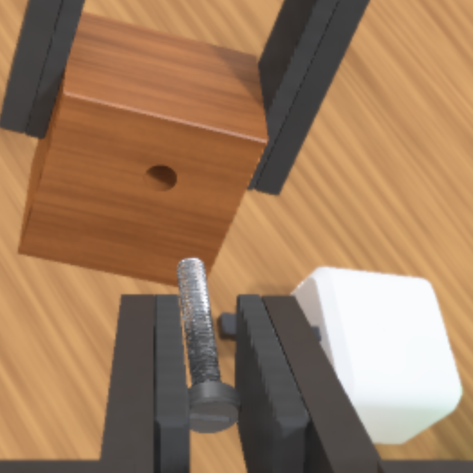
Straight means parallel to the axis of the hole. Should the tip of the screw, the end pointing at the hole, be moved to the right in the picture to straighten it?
Yes
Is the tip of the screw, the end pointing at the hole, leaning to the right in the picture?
No
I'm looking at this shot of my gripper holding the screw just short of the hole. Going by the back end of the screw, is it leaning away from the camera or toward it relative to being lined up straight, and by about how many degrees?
Away from the camera, 5°
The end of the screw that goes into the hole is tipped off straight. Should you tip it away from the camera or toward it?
away
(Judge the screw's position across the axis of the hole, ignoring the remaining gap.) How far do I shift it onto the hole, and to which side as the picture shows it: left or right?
3.1 mm to the left
